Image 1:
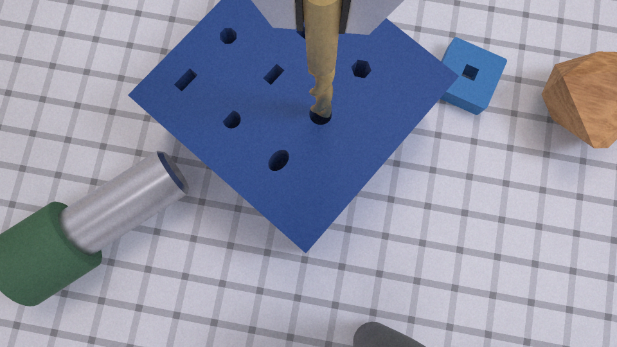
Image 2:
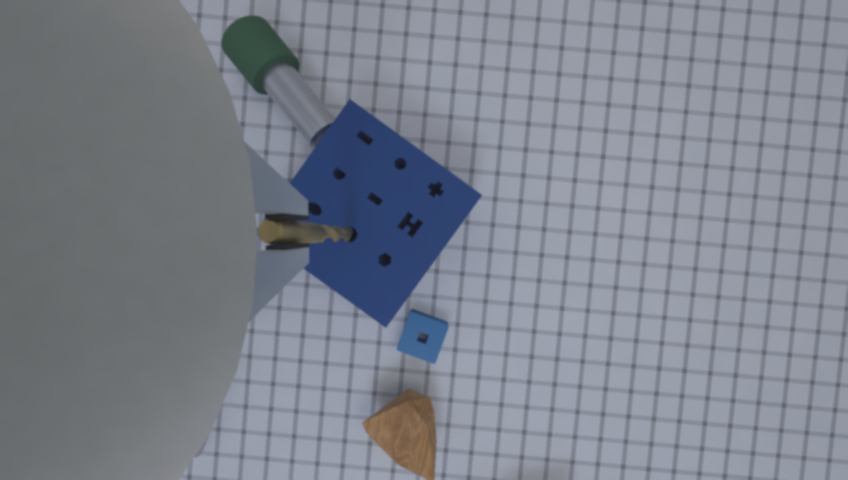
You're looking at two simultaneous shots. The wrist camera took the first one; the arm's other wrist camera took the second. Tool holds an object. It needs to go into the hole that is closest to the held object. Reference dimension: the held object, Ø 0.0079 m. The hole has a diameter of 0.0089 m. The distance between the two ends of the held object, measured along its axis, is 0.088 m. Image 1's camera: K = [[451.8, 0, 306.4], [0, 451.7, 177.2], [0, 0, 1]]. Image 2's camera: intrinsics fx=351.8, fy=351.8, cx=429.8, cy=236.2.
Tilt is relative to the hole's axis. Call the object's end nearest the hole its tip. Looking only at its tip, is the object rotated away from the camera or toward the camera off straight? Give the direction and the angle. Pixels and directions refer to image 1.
Away from the camera, 2°

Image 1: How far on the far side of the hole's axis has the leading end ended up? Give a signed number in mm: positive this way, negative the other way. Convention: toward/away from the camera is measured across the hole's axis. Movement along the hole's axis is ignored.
0.1
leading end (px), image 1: (320, 111)
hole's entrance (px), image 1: (320, 113)
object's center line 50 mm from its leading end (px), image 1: (321, 61)
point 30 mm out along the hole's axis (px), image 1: (323, 86)
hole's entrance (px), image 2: (349, 234)
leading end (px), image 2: (348, 234)
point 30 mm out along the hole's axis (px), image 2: (334, 235)
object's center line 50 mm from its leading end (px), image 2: (315, 233)
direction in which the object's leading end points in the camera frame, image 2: [0.04, 0.01, 1.00]
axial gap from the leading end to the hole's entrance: 3.3 mm
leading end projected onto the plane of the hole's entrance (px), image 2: (349, 234)
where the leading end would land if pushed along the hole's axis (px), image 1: (320, 113)

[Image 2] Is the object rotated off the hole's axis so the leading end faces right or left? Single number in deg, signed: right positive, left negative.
2

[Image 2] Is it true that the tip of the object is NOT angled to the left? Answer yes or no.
yes

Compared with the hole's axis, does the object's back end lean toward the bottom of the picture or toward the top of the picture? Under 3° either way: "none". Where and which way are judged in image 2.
none

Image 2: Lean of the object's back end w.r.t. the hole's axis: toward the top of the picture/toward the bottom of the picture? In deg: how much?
up, 1°
